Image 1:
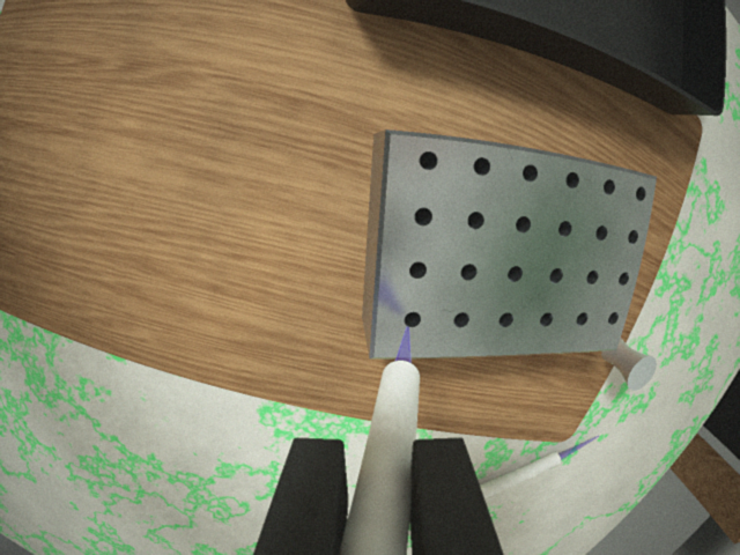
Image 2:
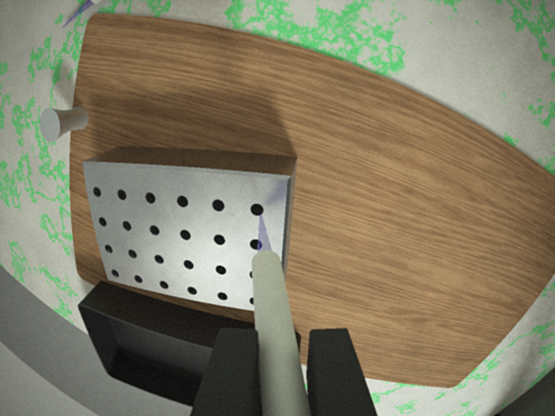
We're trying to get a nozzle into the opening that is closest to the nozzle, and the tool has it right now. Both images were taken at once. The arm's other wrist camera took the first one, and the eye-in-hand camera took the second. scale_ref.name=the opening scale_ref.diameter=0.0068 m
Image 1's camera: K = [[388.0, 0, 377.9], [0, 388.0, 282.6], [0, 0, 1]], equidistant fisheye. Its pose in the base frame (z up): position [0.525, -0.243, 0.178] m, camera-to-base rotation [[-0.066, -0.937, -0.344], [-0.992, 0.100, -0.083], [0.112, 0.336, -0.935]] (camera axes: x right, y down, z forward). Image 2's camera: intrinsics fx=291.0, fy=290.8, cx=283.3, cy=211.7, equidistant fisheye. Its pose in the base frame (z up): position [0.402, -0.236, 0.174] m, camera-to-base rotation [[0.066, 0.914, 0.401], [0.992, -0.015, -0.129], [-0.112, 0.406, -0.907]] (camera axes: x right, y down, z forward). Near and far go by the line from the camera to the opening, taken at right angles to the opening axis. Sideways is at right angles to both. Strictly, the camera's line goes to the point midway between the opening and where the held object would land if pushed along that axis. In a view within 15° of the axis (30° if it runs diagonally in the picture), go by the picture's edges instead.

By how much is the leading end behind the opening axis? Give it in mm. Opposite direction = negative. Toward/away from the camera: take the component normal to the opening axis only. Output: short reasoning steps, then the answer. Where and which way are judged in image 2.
Image 2: leading end at (260, 215), opening at (256, 209)
Image 1: leading end at (407, 327), opening at (412, 319)
Let g be the gap along the axis, d the offset away from image 2's camera, and s the offset to the right in image 2
s ≈ 2.8 mm
In image 2 it looks 1.5 mm out along the axis: 0.44 g + 0.9 d - 0.02 s = 1.5
In image 1 it looks 2.1 mm out along the axis: 0.46 g - 0.59 d - 0.66 s = 2.1
Solving: g = 6.6 mm, d = -1.5 mm
Answer: -1.5
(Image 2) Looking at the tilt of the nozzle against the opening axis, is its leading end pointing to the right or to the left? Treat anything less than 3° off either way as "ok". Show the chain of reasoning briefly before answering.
Leading end at (260, 215)
50 mm back along its center line: (268, 284)
If it were straight, that would be at (233, 277)
The difference has a component of 35.3 px to the right
At about 2.99 px/mm, that's 35.3 / 2.99 = 11.8 mm
Its tail end leans asin(11.8 / 50) = 14° that way, so its leading end points to the left
Answer: Left
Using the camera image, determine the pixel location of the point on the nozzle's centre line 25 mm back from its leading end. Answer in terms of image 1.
(403, 358)
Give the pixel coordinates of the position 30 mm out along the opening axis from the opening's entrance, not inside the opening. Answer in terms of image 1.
(430, 358)
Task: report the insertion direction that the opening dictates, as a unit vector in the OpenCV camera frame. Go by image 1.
[-0.11, -0.34, 0.94]
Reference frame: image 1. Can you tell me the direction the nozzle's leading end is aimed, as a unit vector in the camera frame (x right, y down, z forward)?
[0.12, -0.28, 0.95]
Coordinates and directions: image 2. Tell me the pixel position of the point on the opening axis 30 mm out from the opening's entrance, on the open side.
(242, 238)
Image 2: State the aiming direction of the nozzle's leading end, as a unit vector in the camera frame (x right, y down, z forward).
[-0.12, -0.46, 0.88]
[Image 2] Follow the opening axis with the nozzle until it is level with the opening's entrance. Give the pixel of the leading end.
(263, 209)
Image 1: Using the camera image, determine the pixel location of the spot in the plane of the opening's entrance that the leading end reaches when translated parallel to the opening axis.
(404, 320)
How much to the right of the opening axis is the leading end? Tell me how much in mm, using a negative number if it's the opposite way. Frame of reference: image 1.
-3.0
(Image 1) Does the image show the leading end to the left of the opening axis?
Yes
